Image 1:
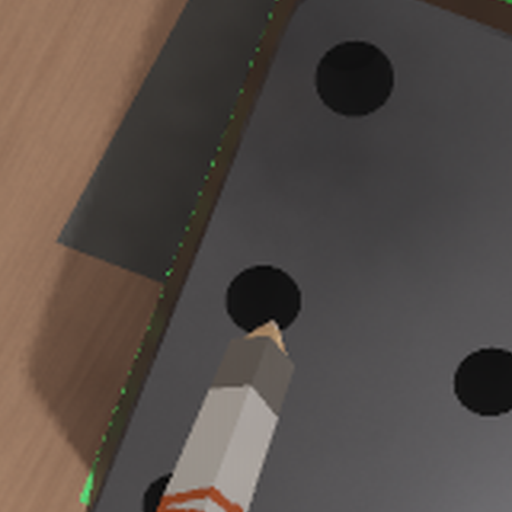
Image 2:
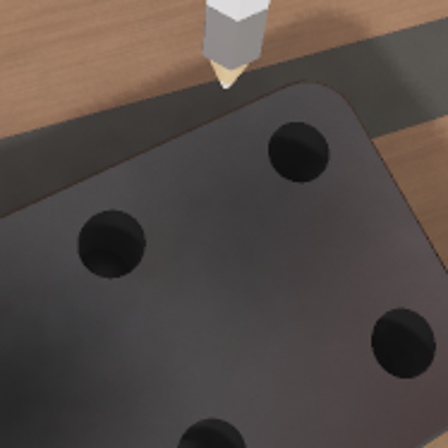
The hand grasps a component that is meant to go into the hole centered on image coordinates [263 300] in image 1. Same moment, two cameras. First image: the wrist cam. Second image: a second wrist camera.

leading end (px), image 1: (272, 324)
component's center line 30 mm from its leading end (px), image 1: (223, 454)
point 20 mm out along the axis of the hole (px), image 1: (261, 365)
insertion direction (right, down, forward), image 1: [0.02, -0.26, 0.96]
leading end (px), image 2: (225, 85)
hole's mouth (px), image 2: (111, 243)
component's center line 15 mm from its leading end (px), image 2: (233, 27)
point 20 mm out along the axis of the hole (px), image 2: (123, 205)
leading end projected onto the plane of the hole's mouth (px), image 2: (184, 180)
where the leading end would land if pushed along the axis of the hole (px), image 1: (274, 198)
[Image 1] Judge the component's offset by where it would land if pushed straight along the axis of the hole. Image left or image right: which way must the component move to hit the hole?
Image left
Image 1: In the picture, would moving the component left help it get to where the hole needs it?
Yes
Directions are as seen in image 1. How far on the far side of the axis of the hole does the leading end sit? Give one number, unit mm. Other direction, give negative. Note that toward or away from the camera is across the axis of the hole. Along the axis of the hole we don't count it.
-15.0
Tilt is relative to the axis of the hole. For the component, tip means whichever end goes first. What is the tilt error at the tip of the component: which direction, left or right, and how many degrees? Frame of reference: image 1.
Right, 8°
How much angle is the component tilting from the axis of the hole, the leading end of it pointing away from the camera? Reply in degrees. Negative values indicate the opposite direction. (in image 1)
1
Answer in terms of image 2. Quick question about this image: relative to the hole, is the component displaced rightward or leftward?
It's displaced rightward.
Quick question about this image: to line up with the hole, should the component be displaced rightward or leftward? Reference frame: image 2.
It should be displaced leftward.
